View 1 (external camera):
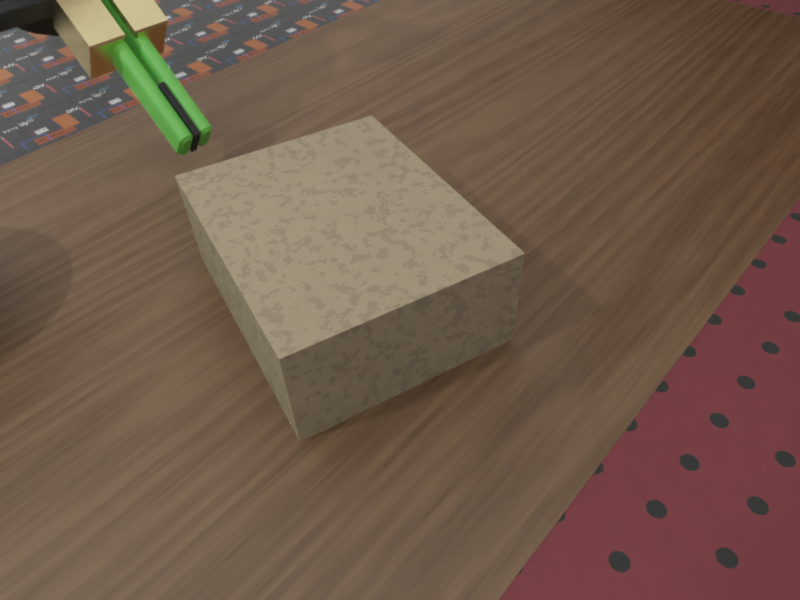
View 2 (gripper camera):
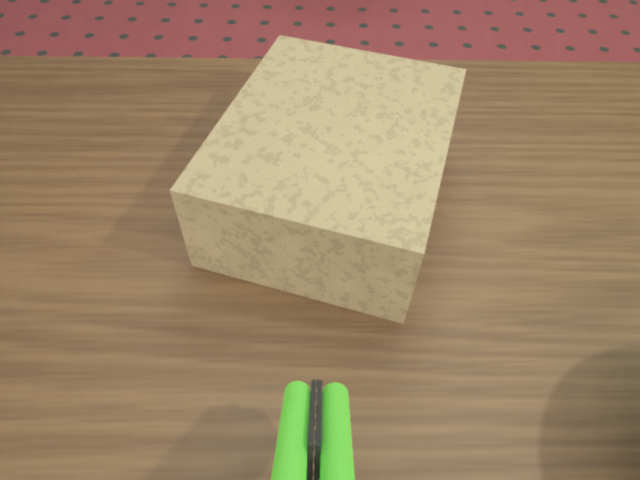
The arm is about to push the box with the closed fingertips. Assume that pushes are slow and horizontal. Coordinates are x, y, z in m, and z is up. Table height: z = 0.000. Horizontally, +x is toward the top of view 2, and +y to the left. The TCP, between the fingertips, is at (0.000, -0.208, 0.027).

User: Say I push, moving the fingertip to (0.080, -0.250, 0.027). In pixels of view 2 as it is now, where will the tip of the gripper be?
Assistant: (422, 209)

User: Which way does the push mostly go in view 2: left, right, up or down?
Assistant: up

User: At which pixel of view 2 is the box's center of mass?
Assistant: (334, 163)

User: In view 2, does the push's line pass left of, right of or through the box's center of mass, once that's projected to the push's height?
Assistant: Right of it

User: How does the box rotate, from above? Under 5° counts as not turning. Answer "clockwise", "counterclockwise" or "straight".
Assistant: counterclockwise

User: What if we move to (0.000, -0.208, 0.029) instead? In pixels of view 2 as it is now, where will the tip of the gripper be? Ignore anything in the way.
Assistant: (315, 403)
